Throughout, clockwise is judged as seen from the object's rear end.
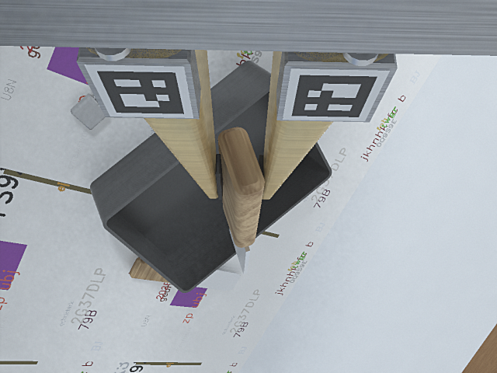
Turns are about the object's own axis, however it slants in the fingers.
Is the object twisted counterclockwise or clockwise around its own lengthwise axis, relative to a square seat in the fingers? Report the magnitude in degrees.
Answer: Counterclockwise, 18.9°
